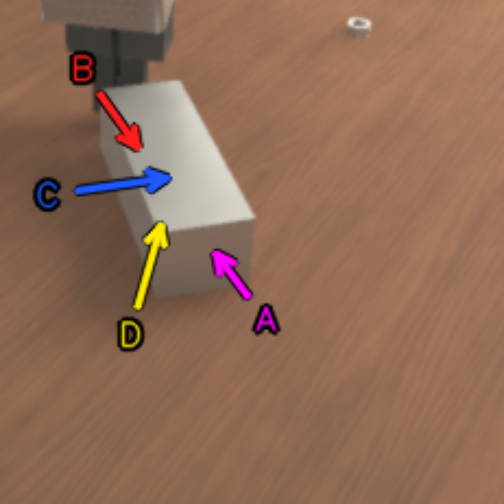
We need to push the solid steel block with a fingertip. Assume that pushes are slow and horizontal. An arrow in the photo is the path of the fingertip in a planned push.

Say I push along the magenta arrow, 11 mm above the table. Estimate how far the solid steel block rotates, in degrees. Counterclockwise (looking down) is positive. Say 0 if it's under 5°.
0
